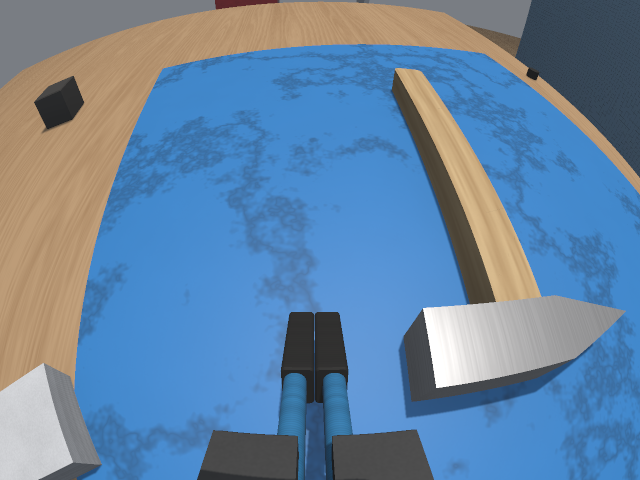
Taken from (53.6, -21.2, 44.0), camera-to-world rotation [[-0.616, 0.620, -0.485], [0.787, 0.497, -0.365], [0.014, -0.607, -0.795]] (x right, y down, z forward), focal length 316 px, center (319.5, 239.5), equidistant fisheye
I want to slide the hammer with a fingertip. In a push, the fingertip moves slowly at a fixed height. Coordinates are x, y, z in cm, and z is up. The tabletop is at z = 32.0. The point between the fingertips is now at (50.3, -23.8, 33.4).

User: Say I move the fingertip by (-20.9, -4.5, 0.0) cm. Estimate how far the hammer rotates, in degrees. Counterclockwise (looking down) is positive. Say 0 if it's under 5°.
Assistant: -11

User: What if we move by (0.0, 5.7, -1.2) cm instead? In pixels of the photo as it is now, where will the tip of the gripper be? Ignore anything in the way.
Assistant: (435, 420)

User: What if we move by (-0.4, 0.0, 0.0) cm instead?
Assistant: (321, 319)

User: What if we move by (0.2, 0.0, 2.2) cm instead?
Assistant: (310, 303)

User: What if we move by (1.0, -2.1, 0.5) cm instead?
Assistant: (251, 307)

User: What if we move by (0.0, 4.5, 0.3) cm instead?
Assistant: (423, 398)
